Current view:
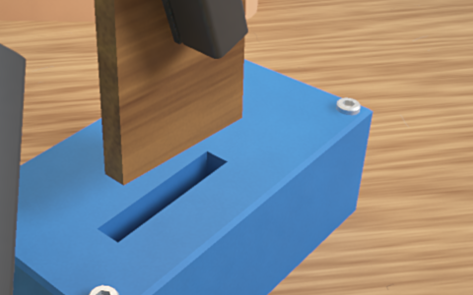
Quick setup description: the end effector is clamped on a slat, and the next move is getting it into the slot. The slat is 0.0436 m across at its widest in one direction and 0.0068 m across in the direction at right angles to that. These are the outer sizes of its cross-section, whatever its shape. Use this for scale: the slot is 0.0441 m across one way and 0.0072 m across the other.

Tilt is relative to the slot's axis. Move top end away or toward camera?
toward

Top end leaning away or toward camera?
away

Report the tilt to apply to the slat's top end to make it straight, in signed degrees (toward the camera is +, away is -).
+3°

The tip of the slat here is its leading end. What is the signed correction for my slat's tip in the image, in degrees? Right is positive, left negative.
-2°

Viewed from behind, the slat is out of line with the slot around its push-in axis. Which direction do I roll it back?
Counterclockwise

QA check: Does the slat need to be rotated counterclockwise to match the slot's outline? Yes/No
Yes

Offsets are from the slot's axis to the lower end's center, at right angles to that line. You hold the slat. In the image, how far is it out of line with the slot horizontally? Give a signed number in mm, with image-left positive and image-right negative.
-2.6 mm

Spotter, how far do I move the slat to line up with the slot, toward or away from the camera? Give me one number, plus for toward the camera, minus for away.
+2.8 mm

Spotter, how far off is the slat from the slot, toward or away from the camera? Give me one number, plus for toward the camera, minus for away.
-2.8 mm

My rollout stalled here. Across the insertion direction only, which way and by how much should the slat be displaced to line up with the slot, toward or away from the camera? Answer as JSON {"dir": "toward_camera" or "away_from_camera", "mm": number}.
{"dir": "toward_camera", "mm": 2.8}
